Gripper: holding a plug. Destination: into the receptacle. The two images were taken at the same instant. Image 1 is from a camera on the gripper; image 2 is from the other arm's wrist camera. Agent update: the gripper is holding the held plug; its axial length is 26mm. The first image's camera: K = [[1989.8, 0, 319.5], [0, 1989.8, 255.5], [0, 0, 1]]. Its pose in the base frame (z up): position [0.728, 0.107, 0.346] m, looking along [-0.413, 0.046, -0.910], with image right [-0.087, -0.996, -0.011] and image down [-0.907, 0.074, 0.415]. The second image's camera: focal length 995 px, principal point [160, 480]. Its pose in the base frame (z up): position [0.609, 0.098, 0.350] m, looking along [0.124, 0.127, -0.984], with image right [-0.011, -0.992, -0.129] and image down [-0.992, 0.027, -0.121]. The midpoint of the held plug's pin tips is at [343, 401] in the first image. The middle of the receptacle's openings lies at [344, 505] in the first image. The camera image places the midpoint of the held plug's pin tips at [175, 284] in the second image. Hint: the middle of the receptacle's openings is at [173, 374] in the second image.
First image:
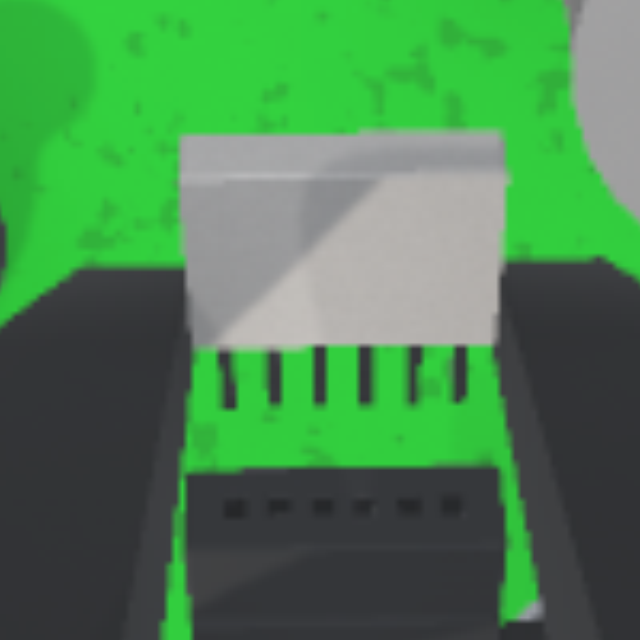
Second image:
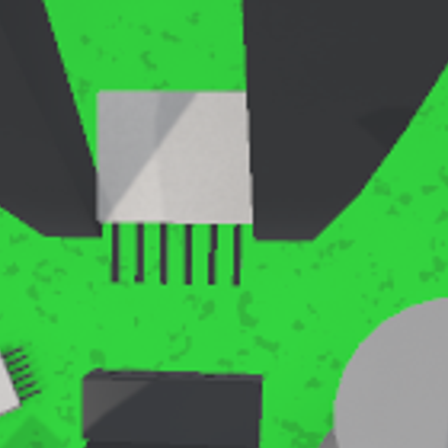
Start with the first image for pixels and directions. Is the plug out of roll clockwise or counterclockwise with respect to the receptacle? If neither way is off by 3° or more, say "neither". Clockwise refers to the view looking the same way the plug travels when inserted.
neither
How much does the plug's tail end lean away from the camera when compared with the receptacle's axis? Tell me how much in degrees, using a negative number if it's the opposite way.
0
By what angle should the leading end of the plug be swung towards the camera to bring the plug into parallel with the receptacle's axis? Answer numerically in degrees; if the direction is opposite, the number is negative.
0
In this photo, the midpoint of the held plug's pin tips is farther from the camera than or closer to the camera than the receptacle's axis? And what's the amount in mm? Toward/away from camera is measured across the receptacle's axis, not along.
0.0 mm
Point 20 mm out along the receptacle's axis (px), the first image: [343, 340]
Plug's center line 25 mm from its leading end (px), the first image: [342, 161]
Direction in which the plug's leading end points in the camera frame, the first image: [0.01, 0.70, 0.71]
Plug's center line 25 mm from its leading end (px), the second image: [178, 99]
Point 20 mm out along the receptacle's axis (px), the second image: [176, 234]
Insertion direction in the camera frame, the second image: [-0.02, 0.97, 0.25]
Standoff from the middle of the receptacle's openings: 13.1 mm
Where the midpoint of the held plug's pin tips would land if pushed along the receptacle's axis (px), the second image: [173, 374]
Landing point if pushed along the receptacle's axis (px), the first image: [344, 505]
